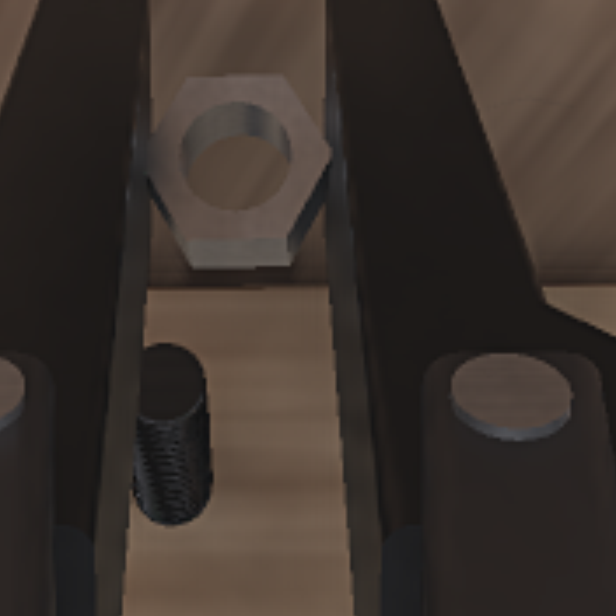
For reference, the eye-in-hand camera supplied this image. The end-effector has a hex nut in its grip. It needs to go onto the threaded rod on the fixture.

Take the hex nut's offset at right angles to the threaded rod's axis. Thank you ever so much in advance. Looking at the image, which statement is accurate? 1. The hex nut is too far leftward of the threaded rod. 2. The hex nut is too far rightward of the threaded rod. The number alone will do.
2

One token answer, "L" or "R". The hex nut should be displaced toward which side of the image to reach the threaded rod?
L

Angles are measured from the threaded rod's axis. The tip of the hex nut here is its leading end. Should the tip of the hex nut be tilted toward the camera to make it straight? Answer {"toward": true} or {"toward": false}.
{"toward": true}

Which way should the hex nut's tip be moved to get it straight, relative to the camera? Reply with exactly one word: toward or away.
toward

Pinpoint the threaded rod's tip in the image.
(163, 382)

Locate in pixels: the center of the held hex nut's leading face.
(240, 187)

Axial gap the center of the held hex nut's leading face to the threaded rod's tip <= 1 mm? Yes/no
no

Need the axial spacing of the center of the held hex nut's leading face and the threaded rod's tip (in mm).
24.2

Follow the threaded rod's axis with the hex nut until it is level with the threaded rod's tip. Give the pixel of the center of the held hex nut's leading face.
(246, 380)
